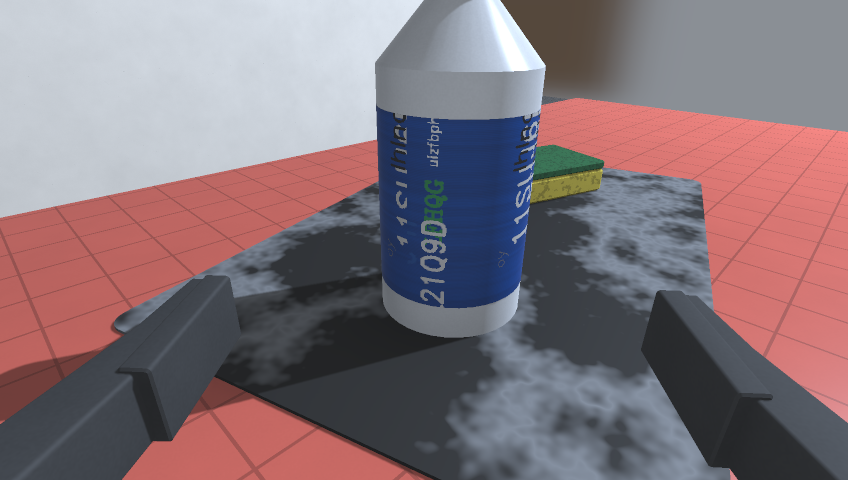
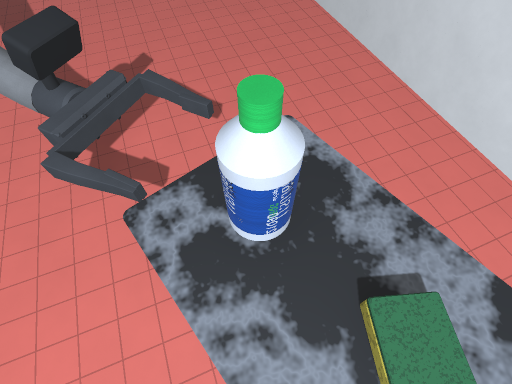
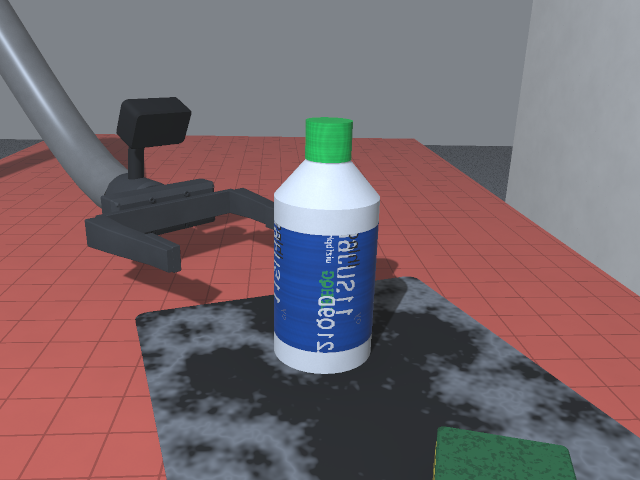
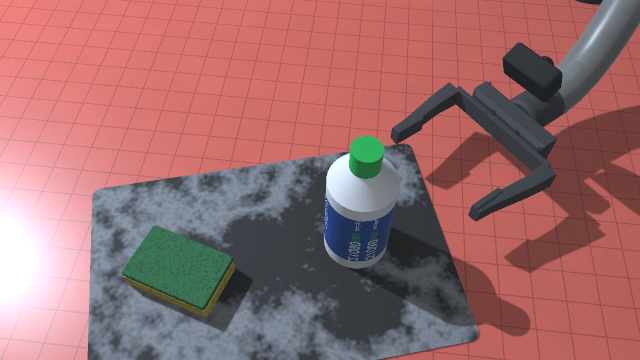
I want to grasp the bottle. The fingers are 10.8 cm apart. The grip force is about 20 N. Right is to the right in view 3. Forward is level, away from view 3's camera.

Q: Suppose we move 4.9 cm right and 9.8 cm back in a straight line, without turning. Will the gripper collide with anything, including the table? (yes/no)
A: yes
